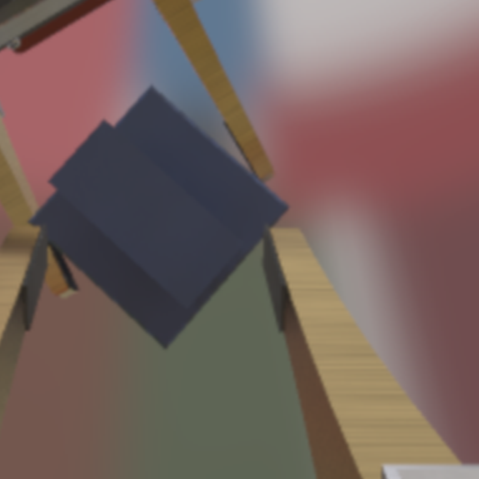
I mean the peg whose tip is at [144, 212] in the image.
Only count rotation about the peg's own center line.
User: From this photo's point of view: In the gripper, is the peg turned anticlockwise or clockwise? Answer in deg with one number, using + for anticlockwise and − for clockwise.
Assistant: +18.4
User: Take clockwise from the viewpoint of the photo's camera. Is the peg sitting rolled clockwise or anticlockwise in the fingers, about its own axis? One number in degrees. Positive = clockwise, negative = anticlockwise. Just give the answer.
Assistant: -18.4
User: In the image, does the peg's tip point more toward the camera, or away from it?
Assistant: toward
